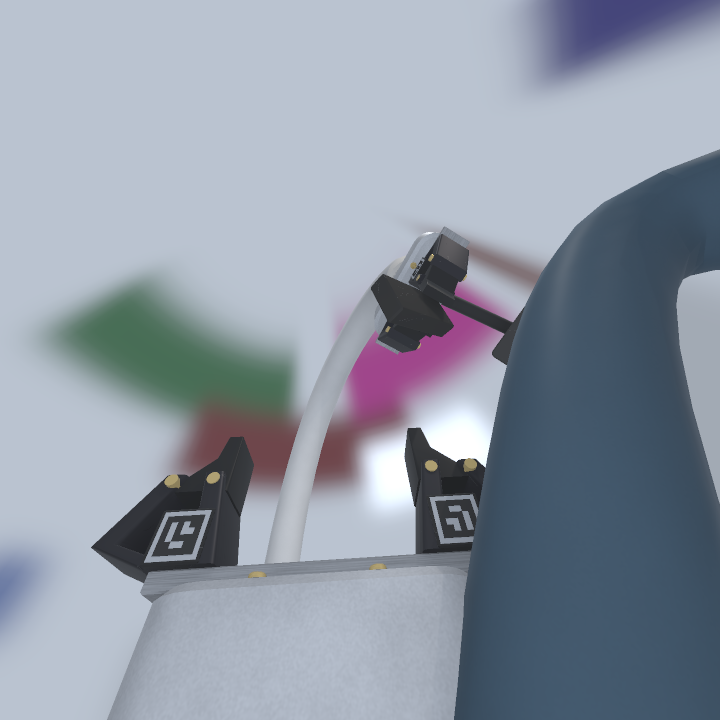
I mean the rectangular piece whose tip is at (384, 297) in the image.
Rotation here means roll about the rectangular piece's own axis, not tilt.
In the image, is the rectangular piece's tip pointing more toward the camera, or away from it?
toward

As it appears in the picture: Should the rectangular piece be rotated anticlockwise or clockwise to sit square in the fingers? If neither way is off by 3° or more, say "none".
anticlockwise

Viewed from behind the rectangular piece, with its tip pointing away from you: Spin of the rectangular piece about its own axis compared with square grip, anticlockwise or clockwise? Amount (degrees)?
anticlockwise, 18°
